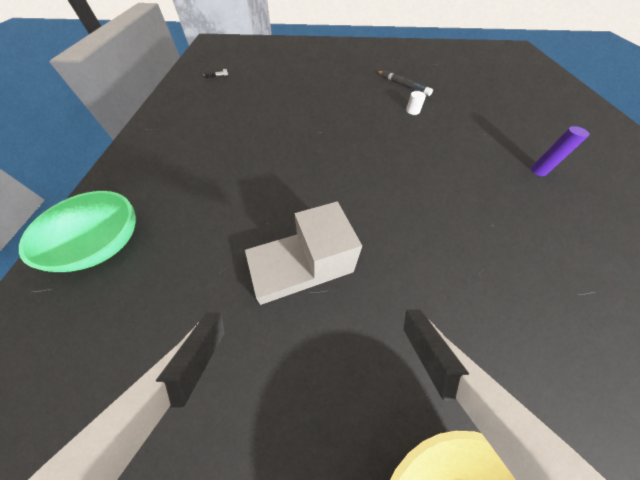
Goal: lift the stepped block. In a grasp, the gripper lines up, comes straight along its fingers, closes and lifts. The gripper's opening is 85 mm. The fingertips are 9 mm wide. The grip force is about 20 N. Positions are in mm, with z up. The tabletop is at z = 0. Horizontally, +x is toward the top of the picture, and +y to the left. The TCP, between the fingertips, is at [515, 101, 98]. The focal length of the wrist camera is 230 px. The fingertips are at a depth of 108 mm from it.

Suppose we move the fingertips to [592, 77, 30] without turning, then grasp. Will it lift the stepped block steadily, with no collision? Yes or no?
Yes

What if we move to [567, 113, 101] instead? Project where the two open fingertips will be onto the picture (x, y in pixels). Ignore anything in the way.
[221, 227] and [368, 226]

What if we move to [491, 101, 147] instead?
[126, 380] and [492, 372]
